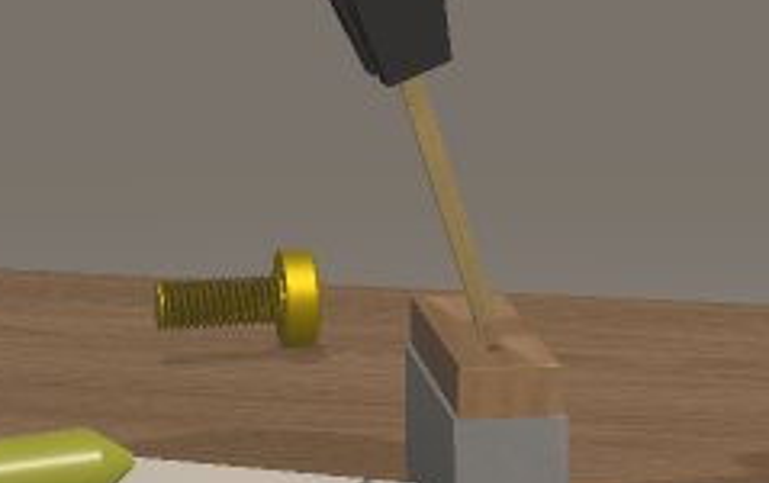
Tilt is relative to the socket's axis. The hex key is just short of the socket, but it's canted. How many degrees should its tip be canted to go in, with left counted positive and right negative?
+16°

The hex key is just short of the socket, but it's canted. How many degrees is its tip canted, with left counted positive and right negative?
-16°

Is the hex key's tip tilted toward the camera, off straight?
No.

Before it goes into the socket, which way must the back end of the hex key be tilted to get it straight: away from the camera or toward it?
The back end must be tilted 12° away from the camera.

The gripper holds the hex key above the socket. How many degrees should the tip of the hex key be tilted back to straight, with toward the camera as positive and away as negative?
+12°
